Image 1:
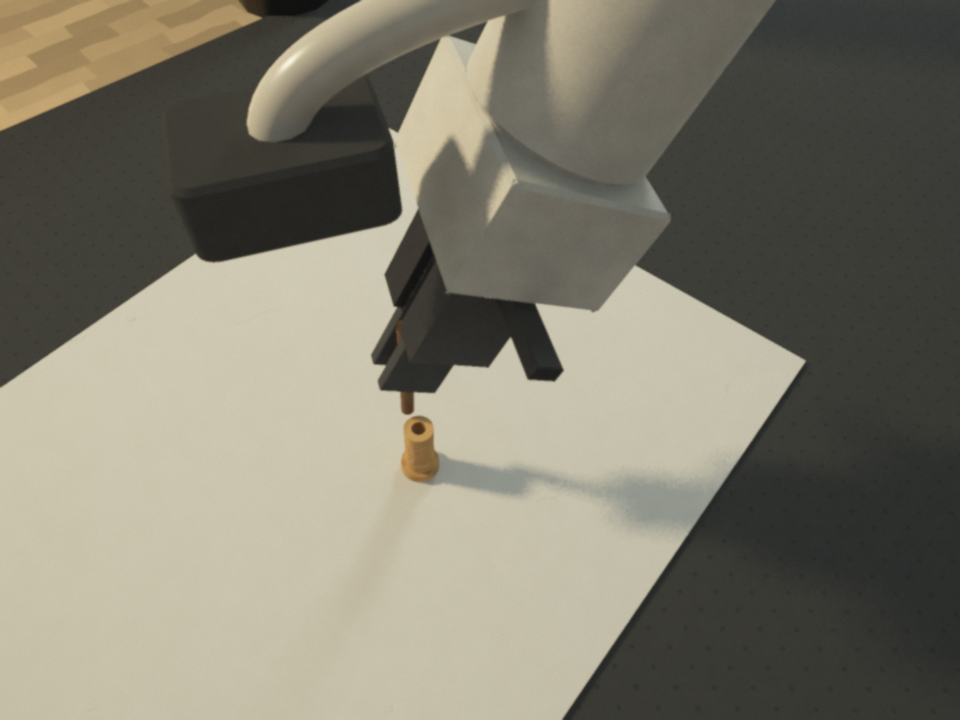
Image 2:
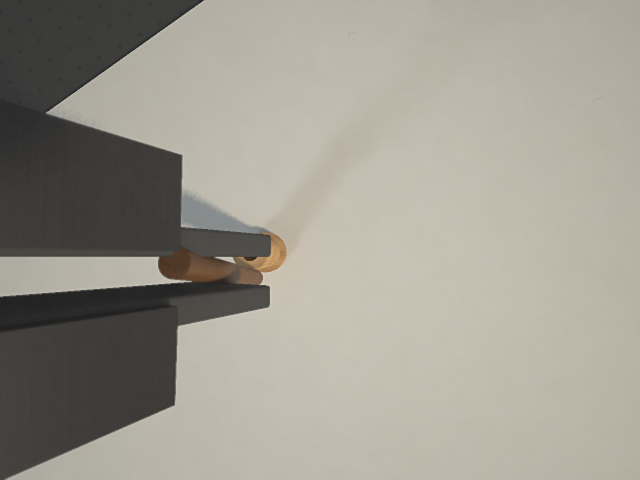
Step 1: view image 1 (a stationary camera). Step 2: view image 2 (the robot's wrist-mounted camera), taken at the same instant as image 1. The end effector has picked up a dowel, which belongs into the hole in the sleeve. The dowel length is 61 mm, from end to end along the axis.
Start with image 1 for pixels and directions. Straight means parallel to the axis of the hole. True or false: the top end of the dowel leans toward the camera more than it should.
True
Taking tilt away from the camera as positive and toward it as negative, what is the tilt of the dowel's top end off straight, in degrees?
-6.1°
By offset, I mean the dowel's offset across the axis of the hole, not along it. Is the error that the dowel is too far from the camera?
Yes
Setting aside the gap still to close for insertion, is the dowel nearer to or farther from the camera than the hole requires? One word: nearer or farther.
farther
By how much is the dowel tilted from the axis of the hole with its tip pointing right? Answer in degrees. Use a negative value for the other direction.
-0.9
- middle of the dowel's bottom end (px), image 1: (407, 409)
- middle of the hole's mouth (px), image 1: (418, 428)
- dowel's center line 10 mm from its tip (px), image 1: (407, 397)
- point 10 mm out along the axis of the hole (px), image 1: (417, 414)
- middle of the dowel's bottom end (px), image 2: (254, 278)
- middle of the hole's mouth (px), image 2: (249, 252)
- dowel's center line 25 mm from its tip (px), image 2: (233, 274)
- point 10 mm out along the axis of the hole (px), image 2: (242, 252)
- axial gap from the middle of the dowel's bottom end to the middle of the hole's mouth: 2.5 mm
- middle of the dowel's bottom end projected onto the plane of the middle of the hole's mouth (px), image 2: (256, 277)
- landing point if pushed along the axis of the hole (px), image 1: (407, 412)
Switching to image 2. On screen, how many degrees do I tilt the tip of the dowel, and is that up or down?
6.2°, up
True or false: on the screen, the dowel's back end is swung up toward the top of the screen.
True
